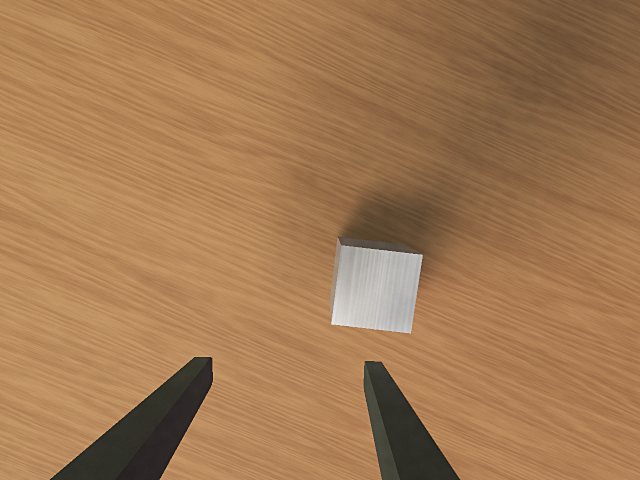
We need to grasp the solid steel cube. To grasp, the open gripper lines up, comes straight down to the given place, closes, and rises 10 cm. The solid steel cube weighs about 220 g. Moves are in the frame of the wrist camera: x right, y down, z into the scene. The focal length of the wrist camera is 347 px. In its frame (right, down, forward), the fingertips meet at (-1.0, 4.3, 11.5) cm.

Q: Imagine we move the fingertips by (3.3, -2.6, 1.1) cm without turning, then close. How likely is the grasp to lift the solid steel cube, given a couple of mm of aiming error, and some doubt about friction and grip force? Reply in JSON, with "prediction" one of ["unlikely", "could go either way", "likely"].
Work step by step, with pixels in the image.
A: Open fingertips: (313, 287) and (451, 290)
Their height above the table: 3.4 cm
Way in: clear.
Between the pads: nothing. They close 0.4 cm short of it.
Answer: {"prediction": "unlikely"}

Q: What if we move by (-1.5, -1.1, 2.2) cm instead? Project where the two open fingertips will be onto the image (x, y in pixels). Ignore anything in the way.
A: (193, 320) and (319, 324)

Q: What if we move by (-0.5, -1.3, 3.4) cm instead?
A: (225, 309) and (342, 312)
